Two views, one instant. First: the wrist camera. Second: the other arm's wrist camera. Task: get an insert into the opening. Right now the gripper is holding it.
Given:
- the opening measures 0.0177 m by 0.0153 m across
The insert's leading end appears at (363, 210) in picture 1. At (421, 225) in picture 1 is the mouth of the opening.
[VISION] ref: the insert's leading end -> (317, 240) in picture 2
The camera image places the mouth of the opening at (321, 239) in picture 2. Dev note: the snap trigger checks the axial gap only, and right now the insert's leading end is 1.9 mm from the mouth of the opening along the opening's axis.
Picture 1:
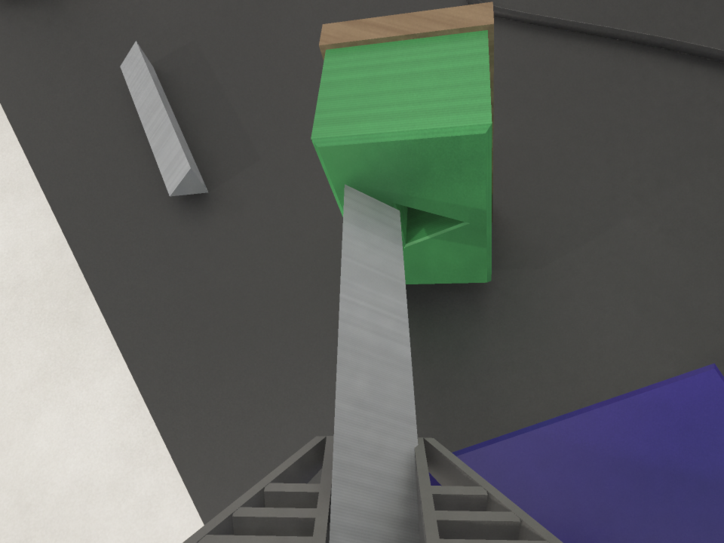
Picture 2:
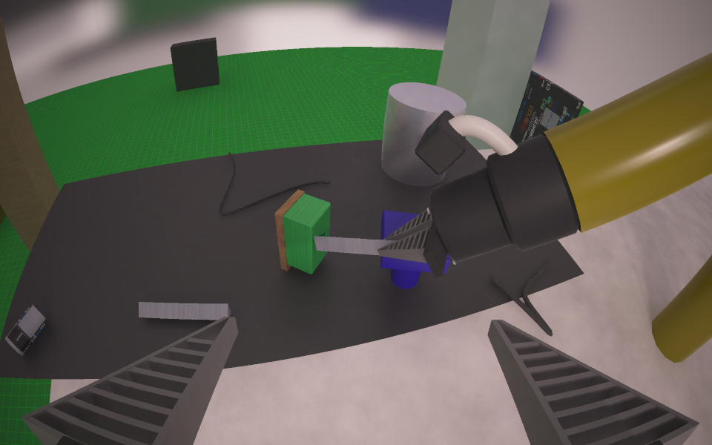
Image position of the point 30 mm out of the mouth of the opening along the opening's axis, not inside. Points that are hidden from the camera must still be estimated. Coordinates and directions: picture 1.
(417, 343)
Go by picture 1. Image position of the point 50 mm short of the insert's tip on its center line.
(363, 402)
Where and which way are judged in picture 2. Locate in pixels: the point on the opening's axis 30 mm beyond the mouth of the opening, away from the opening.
(351, 251)
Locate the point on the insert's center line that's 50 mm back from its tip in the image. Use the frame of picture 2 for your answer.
(373, 244)
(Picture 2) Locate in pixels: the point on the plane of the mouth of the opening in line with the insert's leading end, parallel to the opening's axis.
(315, 240)
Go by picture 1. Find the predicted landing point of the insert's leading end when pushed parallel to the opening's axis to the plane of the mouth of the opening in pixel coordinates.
(364, 203)
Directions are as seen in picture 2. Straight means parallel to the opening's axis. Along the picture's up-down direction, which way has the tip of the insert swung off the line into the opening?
Downward
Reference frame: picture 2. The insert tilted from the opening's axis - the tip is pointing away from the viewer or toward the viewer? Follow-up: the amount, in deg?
away, 7.2 deg
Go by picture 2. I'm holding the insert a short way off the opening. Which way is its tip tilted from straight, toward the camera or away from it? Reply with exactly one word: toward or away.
away
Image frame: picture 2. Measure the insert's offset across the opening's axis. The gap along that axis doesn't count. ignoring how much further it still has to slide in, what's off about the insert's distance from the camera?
it's too close
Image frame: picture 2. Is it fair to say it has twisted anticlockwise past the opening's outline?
No
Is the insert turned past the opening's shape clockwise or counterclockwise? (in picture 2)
clockwise
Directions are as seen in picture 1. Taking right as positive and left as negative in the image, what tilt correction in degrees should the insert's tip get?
4.6°
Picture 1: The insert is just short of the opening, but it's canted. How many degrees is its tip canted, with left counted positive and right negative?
+4.6°
